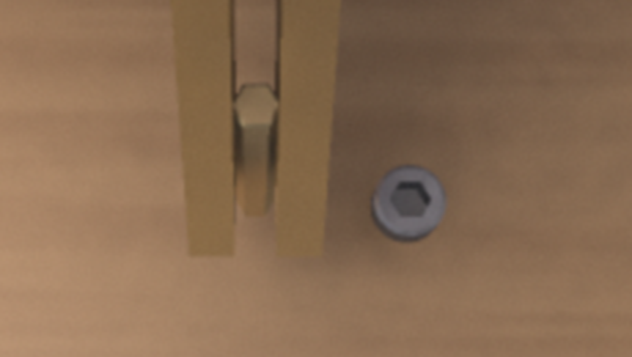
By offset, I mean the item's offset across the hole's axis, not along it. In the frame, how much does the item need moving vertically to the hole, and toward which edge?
0.9 mm, toward the top edge

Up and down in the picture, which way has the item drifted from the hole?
Down

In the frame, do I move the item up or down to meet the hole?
up

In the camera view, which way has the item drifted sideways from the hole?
To the left
